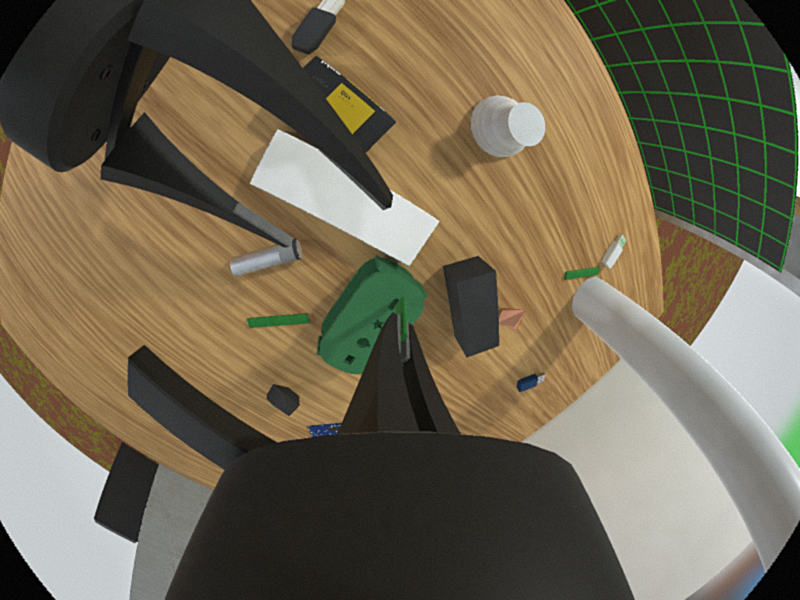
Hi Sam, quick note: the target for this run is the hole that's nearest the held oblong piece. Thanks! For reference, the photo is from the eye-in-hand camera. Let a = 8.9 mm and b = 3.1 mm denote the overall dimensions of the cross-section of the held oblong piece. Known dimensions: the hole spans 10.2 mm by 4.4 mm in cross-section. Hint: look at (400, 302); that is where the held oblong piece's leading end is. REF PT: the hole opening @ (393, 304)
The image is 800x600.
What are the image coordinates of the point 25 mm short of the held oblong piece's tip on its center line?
(400, 318)
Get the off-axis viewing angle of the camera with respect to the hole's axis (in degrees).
31°
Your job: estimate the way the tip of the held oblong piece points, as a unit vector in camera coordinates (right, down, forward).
[0.00, -0.35, 0.94]
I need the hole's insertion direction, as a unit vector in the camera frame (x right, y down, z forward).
[-0.18, -0.48, 0.86]
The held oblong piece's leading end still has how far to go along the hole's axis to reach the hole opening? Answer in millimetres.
5.8 mm
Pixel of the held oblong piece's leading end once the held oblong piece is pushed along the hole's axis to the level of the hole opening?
(398, 298)
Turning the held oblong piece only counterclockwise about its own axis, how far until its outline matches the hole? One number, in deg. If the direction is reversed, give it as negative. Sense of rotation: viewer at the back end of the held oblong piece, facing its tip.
0
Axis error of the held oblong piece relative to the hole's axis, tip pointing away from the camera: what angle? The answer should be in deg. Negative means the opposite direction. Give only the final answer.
11
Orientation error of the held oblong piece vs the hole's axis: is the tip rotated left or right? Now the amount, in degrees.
right, 8°
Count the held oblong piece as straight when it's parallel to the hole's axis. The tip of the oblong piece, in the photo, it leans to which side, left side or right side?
right
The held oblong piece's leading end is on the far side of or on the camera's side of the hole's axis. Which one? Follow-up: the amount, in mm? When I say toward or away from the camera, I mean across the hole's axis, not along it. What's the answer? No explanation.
camera's side, 3.1 mm
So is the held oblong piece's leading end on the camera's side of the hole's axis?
yes
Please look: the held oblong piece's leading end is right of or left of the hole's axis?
right
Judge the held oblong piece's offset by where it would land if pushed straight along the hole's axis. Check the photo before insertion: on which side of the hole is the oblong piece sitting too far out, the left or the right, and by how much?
The right, 4.6 mm
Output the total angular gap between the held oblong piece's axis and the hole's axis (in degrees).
14°
